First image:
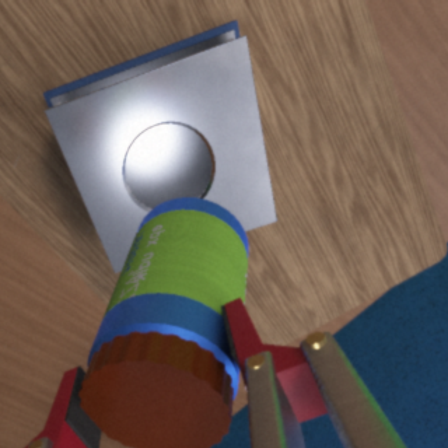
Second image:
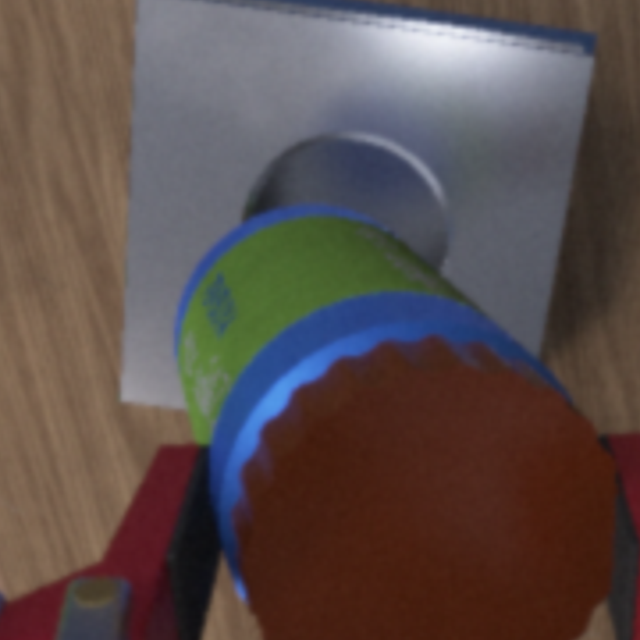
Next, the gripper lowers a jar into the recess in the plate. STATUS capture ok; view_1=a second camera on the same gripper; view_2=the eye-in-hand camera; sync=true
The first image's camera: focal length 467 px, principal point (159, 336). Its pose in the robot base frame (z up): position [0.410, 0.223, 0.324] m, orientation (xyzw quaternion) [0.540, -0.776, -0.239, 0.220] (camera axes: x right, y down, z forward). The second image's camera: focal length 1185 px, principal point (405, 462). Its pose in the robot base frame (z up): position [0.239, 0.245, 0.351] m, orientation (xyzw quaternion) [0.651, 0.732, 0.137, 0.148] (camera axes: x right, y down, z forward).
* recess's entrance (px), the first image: (169, 171)
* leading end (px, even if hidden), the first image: (191, 246)
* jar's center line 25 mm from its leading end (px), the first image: (184, 280)
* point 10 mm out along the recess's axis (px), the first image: (170, 177)
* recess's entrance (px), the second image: (347, 242)
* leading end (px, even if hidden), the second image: (307, 335)
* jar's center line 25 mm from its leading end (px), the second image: (333, 377)
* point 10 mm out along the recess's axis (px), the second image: (344, 251)
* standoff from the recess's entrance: 93.7 mm
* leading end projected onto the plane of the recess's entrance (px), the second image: (348, 230)
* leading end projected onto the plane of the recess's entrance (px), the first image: (170, 176)

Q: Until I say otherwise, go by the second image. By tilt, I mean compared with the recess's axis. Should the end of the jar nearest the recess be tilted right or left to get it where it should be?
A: right

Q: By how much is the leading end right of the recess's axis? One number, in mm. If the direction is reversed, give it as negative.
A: 0.3

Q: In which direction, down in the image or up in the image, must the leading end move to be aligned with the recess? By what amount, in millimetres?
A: 3.1 mm down
